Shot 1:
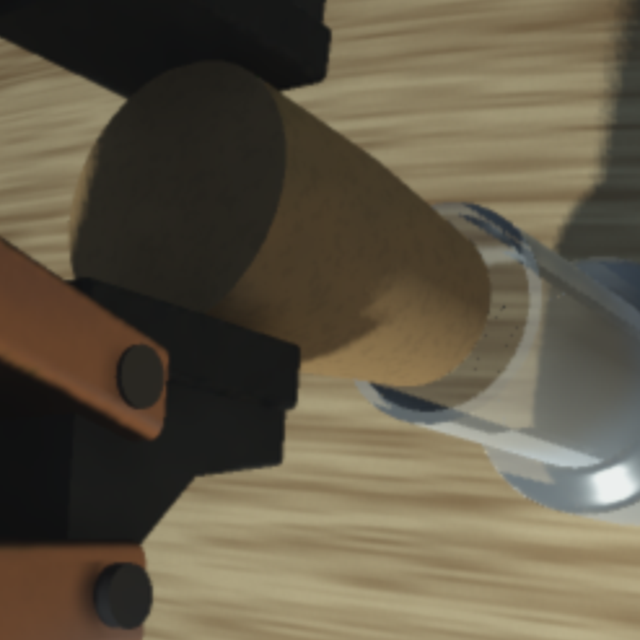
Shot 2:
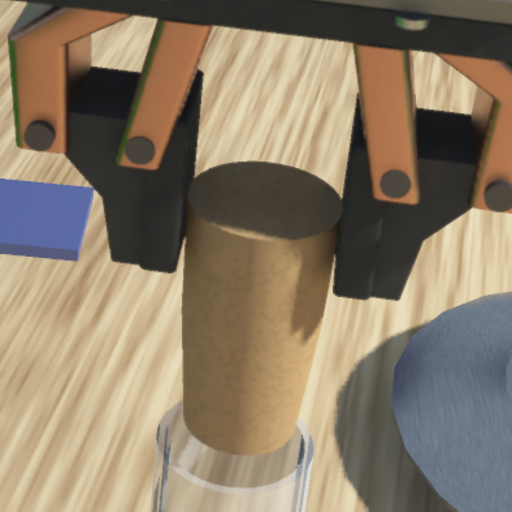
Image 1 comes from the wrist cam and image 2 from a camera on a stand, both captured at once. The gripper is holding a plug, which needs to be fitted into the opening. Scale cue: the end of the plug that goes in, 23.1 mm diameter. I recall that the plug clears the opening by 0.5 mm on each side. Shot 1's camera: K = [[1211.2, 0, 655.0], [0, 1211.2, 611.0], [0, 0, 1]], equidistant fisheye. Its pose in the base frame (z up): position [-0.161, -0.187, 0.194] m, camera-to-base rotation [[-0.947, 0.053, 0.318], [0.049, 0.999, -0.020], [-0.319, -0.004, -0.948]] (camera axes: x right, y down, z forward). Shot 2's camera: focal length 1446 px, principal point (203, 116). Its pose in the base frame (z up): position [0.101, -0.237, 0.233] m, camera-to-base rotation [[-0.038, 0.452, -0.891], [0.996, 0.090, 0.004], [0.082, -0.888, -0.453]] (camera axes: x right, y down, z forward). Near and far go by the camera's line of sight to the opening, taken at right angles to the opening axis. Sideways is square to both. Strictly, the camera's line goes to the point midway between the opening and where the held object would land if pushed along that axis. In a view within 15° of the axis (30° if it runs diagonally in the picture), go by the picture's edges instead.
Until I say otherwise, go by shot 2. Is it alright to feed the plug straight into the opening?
Yes. It's lined up and straight, so guide it straight in.
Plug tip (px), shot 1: (415, 304)
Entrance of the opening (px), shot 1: (436, 311)
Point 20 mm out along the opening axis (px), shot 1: (343, 268)
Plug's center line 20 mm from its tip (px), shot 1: (317, 259)
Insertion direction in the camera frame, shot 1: [0.32, 0.00, 0.95]
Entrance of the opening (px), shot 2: (235, 439)
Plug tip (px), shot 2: (239, 418)
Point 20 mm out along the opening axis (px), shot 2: (246, 344)
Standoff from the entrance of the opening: 4.8 mm
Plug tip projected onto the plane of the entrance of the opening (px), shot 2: (236, 440)
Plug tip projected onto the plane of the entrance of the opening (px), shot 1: (435, 313)
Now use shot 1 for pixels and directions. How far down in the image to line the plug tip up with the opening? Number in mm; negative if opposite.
-0.3
